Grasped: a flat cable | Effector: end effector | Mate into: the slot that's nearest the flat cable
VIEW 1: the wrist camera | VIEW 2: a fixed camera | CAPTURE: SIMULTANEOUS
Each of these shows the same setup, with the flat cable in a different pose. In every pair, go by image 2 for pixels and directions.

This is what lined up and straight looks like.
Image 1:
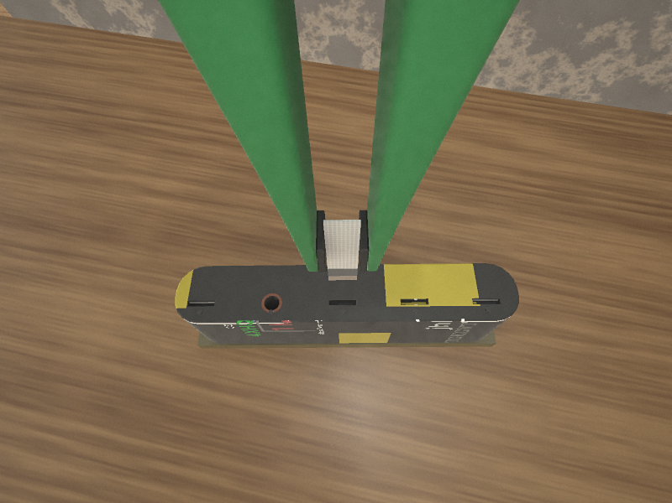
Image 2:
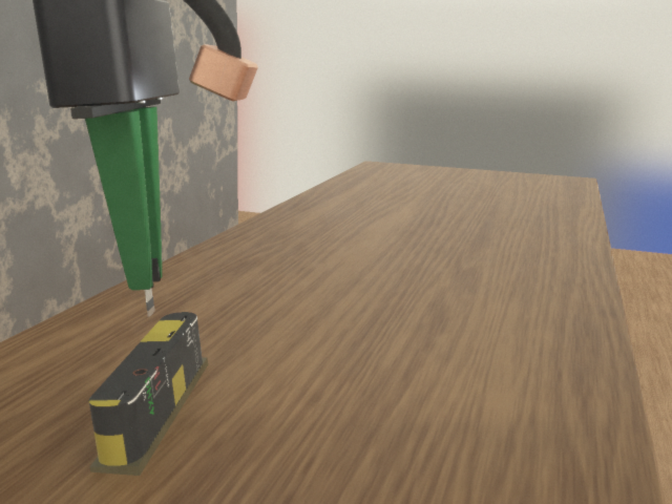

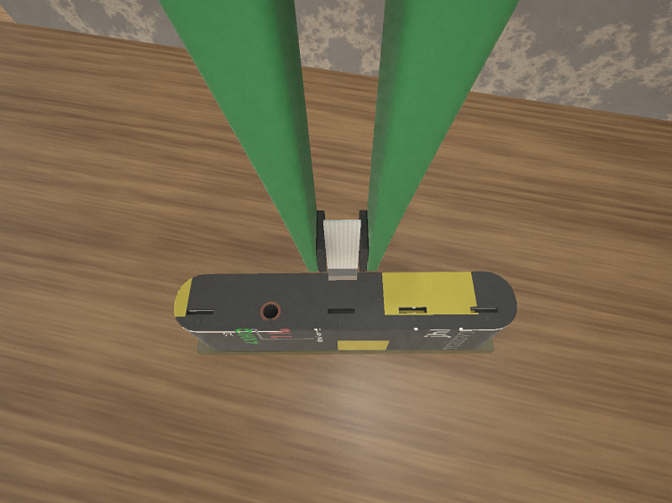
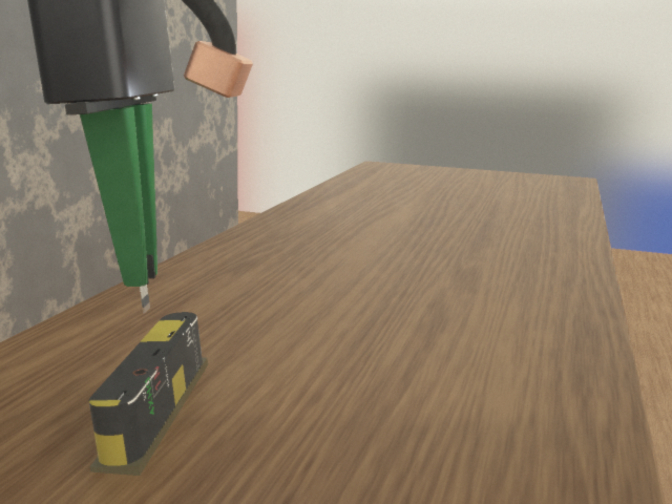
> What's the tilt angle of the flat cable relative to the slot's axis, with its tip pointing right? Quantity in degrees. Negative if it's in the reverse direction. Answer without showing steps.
0
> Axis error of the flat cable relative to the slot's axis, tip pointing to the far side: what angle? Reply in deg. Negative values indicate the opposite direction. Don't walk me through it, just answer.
0
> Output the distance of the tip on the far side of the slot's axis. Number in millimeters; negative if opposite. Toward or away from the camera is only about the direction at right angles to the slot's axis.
+1.8
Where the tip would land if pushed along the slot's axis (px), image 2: (152, 351)

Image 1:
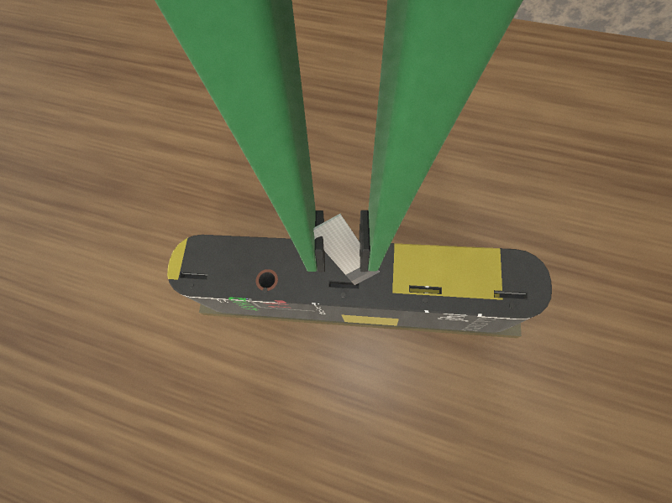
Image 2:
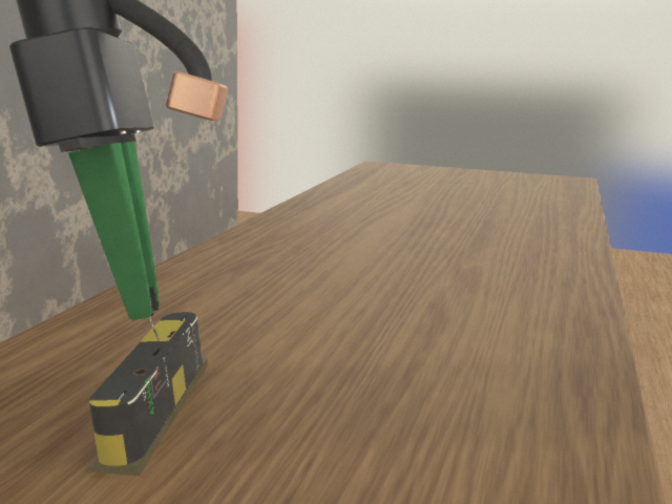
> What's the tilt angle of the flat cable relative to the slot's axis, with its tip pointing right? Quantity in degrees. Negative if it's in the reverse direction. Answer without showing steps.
+11
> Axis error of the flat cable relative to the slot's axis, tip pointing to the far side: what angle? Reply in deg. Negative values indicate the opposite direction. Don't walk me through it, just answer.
+13
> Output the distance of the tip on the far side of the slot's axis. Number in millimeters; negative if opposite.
+9.0
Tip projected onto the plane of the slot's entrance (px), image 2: (158, 346)

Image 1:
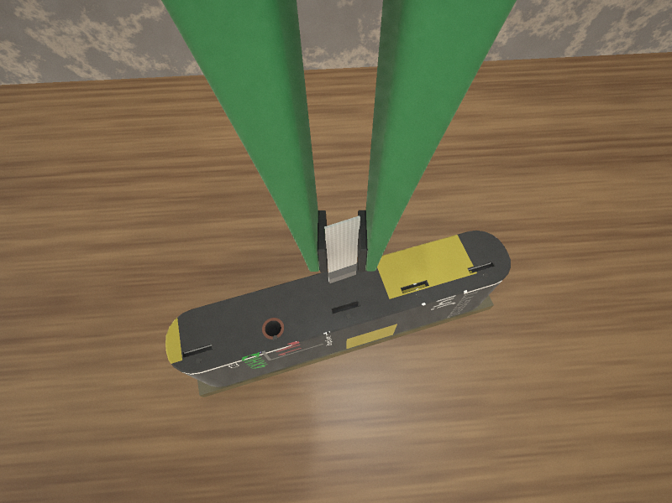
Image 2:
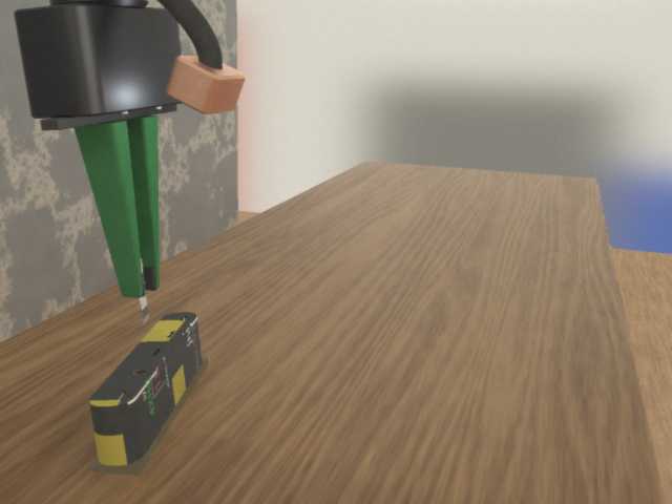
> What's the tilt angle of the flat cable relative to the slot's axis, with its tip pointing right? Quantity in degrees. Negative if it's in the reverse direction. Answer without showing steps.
-1
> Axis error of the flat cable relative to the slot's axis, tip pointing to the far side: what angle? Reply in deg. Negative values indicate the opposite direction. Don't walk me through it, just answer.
0
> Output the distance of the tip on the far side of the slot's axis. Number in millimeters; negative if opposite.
+1.8
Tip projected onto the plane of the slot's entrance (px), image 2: (150, 352)
